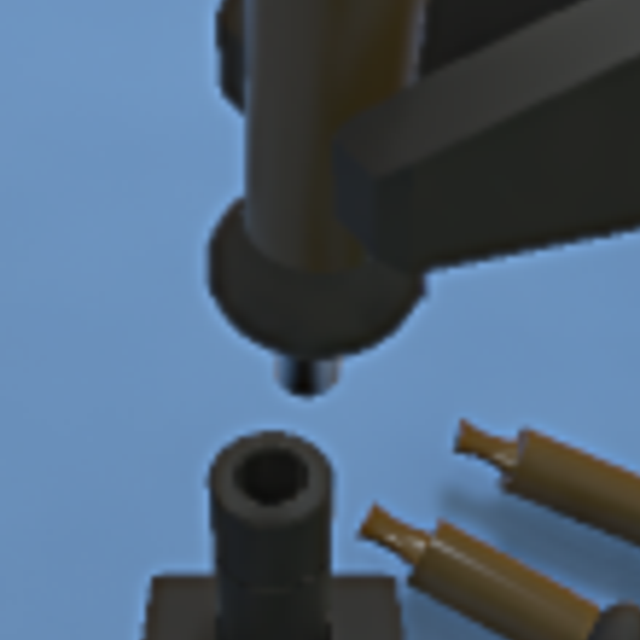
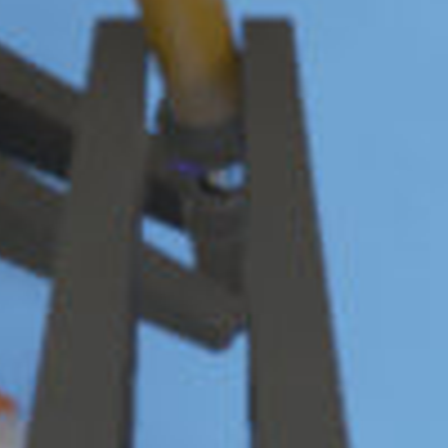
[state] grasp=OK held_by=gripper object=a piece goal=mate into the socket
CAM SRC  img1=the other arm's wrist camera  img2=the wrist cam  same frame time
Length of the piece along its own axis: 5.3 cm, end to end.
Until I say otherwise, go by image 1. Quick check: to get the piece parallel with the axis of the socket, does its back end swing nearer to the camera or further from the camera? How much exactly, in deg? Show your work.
If it were straight, the piece would be seen about 44° from end-on
It's seen about 39° from end-on
Its back end leans 44 - 39 = 5° nearer to the camera, so its tip points further from the camera
=> 5° further
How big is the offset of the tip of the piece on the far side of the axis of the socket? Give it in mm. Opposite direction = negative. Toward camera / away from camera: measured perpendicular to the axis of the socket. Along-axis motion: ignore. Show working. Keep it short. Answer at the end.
Image 1: tip at (306, 371), socket at (270, 475)
Image 2: tip at (228, 171), socket at (215, 178)
Let g be the gap along the axis, d the offset away from image 1's camera, and s the offset to the right in image 1
s ≈ 3.0 mm
In image 1 it looks 8.3 mm out along the axis: 0.64 g + 0.77 d - 0.01 s = 8.3
In image 2 it looks 0.7 mm out along the axis: 0.58 g - 0.45 d - 0.69 s = 0.7
Solving: g = 8.0 mm, d = 4.2 mm
=> +4.2
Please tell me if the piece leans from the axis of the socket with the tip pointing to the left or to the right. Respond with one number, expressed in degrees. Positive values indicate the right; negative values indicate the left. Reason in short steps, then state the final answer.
Tip at (306, 371)
30 mm back along its center line: (330, 80)
If it were straight, that would be at (309, 55)
The difference has a component of 20.1 px to the right
At about 15.4 px/mm, that's 20.1 / 15.4 = 1.3 mm
Its back end leans asin(1.3 / 30) = 2° that way, so its tip points to the left
=> -2
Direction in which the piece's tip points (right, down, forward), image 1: [-0.04, 0.58, 0.81]
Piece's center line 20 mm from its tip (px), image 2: (203, 80)
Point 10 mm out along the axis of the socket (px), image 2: (210, 136)
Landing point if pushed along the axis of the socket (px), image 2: (231, 203)
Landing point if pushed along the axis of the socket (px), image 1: (306, 437)
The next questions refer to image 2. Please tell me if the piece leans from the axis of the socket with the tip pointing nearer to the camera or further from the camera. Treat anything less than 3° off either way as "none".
none
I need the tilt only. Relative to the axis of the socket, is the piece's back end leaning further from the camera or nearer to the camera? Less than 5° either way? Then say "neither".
neither
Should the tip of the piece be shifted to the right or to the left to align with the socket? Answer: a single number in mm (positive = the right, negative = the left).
-2.0
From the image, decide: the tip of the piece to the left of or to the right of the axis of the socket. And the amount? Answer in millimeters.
2.0 mm right
